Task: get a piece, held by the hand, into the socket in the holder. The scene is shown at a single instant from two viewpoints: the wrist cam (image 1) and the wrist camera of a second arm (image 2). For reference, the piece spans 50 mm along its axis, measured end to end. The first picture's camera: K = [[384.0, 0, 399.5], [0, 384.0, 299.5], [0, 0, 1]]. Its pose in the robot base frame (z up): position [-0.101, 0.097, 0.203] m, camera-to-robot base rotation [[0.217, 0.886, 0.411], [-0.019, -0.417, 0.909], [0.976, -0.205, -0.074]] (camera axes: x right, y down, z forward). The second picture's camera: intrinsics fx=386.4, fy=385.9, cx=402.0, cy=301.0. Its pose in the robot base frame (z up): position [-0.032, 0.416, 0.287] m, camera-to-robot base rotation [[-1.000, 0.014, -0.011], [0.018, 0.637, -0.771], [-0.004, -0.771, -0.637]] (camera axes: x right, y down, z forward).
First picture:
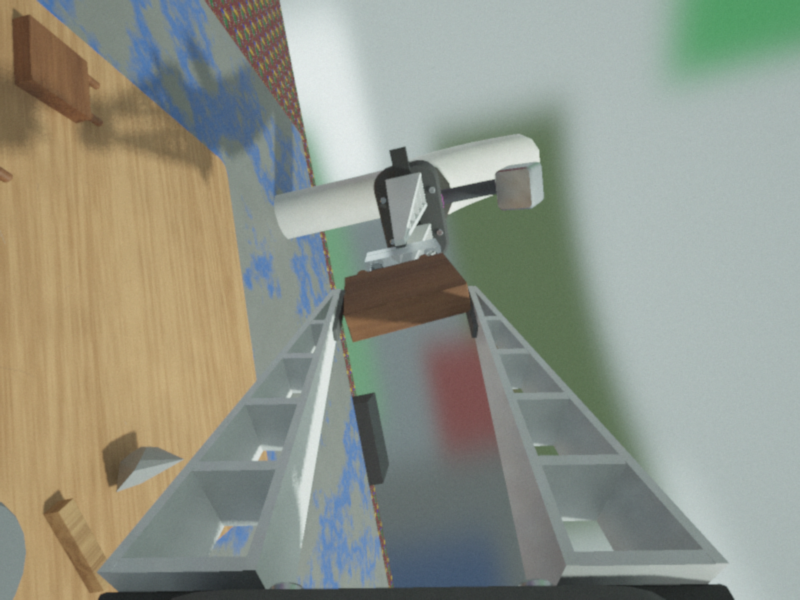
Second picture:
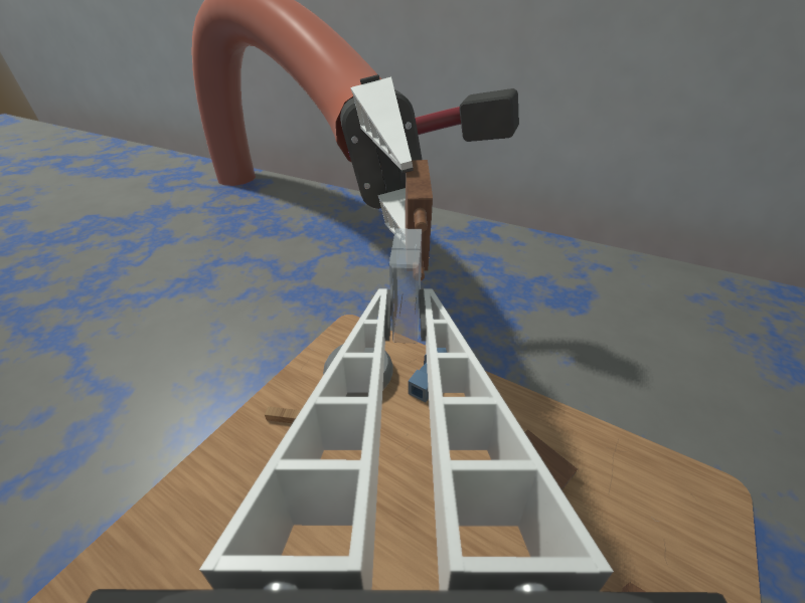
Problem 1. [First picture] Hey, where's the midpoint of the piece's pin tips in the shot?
(393, 267)
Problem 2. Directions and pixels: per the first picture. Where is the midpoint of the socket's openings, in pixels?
(404, 263)
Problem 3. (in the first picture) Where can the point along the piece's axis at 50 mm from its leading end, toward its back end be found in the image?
(409, 313)
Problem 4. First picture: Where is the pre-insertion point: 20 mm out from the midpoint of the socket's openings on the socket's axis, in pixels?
(406, 273)
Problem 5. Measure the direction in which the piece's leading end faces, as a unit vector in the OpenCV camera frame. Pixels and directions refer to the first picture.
[-0.13, -0.39, 0.91]
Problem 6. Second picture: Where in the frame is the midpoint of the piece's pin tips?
(420, 254)
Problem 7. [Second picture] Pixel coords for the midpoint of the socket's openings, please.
(408, 269)
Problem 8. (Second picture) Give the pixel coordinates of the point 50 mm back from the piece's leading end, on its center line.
(415, 197)
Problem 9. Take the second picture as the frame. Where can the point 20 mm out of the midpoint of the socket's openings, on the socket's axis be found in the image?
(412, 243)
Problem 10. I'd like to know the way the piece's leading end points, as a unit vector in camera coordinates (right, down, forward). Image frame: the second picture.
[0.02, 0.72, -0.70]
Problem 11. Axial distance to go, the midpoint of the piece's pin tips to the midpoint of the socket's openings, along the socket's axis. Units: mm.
19 mm
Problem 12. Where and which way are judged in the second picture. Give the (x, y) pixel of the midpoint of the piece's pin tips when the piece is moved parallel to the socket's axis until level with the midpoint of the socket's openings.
(417, 280)
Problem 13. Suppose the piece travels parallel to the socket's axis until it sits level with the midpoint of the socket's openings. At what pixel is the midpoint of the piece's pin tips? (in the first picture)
(392, 258)
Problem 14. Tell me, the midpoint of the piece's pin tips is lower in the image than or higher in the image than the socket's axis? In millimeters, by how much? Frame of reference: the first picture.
higher, 3 mm
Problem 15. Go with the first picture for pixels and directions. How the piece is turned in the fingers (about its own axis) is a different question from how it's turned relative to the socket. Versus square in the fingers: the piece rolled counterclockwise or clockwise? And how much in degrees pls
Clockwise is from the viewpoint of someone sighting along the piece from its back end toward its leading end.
counterclockwise, 11°
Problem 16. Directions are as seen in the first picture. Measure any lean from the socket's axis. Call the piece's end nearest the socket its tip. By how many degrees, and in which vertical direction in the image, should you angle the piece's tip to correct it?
5° down
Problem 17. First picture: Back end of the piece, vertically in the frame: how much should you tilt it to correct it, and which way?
5°, up
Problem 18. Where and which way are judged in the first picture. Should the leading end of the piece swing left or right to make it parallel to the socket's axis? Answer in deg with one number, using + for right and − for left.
+6
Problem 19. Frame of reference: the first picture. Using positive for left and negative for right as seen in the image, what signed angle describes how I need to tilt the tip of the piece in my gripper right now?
-6°
